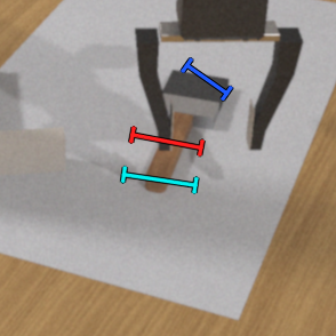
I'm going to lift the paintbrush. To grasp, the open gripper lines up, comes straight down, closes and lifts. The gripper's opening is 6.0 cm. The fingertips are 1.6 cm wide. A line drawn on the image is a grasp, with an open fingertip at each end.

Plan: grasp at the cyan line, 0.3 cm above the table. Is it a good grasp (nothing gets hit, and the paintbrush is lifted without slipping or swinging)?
Yes
